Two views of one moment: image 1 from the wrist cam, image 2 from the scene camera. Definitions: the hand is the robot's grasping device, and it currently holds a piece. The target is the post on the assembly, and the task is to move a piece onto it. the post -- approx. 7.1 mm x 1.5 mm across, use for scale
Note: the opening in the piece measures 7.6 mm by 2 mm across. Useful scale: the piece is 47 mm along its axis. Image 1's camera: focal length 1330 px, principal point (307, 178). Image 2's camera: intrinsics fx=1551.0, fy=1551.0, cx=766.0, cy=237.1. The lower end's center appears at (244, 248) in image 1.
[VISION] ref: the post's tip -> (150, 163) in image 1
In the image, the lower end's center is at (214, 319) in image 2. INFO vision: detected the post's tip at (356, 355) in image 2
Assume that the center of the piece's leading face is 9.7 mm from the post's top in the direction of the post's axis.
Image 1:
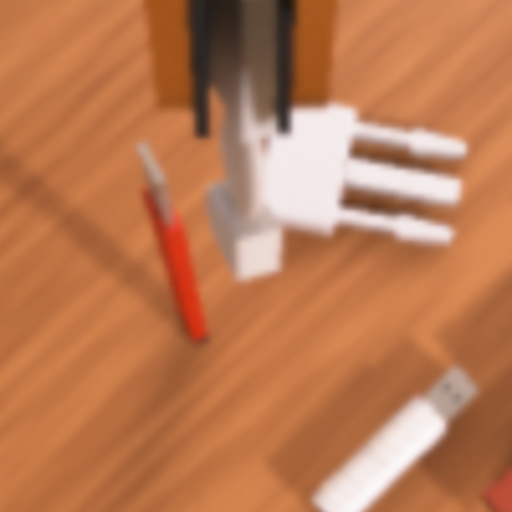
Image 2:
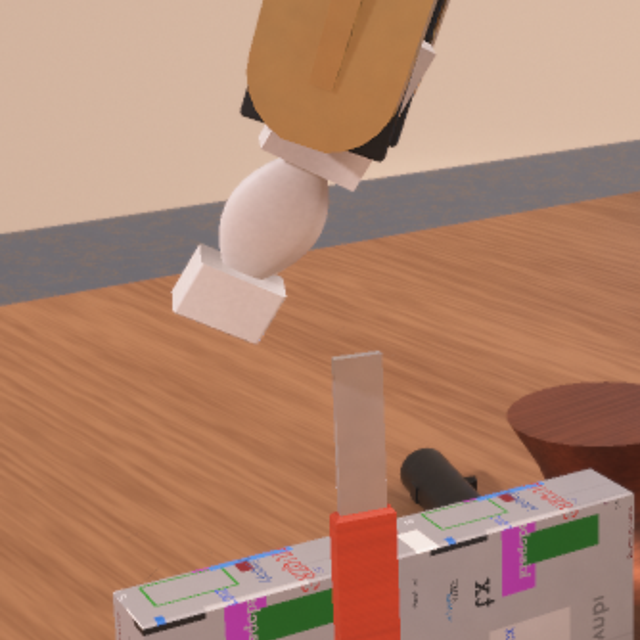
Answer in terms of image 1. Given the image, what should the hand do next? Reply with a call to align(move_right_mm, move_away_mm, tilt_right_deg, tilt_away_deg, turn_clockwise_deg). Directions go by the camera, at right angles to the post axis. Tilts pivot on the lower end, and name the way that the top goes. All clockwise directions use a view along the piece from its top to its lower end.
align(-11.3, 18.2, -6, -31, -7)

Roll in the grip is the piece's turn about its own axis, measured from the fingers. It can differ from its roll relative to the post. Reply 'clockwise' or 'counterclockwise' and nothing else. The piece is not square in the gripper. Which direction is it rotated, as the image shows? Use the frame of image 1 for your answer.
counterclockwise
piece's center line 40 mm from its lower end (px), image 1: (241, 14)
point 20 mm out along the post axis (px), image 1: (139, 118)
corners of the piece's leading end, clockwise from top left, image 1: (208, 226), (250, 215), (281, 270), (237, 282)
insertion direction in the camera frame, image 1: [-0.03, 0.30, 0.95]
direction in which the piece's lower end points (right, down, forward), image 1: [-0.02, 0.75, 0.66]
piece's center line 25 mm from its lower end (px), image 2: (304, 167)
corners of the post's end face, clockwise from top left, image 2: (331, 357), (379, 350), (382, 353), (334, 360)
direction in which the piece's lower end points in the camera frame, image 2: [-0.54, 0.82, 0.17]
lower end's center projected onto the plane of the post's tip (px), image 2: (218, 386)
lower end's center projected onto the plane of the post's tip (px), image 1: (244, 264)

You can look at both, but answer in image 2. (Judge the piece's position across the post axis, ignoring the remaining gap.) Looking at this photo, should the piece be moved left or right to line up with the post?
It should be moved right.

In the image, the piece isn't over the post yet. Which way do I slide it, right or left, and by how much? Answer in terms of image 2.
Right, 19 mm
